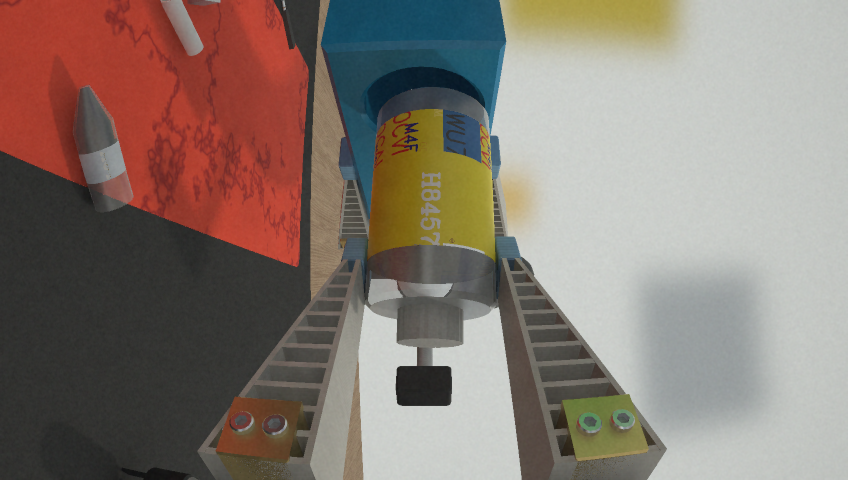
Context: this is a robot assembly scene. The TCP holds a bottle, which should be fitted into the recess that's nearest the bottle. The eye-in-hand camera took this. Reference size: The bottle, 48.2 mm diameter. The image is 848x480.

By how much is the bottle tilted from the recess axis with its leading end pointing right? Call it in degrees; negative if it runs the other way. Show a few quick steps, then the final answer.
Leading end at [433, 118]
50 mm back along its center line: [431, 224]
If it were straight, that would be at [434, 222]
The difference has a component of 2.3 px left
At about 2.59 px/mm, that's 2.3 / 2.59 = 0.9 mm
Its back end leans asin(0.9 / 50) = 1° that way, so its leading end points right
Answer: 1
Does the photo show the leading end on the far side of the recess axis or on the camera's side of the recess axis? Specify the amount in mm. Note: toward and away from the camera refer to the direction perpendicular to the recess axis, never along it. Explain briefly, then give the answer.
Leading end at [433, 118], recess at [422, 109]
Gap along the axis ≈ 2.2 mm
Pushed straight in, it lands at [433, 114]
Its miss has a component of 4.8 px away from the camera
Scale that way ≈ 1.41 px/mm
Offset = 4.8 / 1.41 = 3.4 mm
Answer: Far side, 3.4 mm
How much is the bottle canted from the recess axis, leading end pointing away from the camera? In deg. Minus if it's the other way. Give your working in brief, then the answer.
Leading end at [433, 118]
50 mm back along its center line: [431, 224]
If it were straight, that would be at [434, 222]
The difference has a component of 1.9 px away from the camera
At about 1.08 px/mm, that's 1.9 / 1.08 = 1.8 mm
Its back end leans asin(1.8 / 50) = 2° that way, so its leading end points towards the camera
Answer: -2
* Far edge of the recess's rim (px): [422, 142]
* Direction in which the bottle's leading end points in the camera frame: [0.02, -0.93, 0.36]
